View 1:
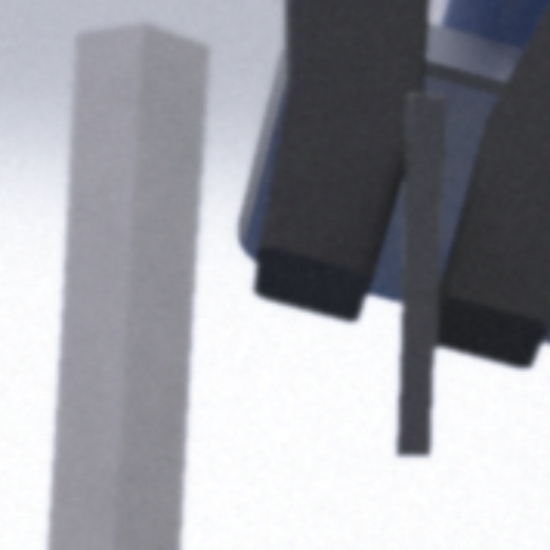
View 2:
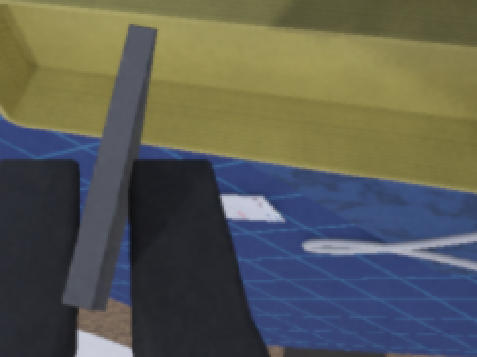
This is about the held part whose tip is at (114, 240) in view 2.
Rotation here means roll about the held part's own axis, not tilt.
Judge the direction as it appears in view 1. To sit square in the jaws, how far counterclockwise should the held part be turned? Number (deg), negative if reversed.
-13.4

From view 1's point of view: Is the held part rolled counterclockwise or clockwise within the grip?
Counterclockwise

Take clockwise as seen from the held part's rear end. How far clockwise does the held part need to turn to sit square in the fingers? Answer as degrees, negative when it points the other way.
-13.4

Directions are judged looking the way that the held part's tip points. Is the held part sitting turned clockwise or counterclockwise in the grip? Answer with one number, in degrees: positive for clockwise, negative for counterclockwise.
13.4
